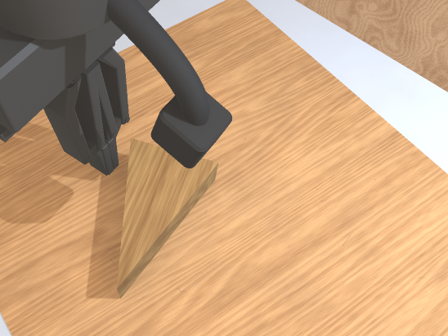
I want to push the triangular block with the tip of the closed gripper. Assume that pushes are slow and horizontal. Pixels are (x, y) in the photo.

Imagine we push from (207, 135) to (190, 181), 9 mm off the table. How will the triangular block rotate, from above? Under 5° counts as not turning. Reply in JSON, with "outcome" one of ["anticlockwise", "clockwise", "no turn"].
{"outcome": "clockwise"}
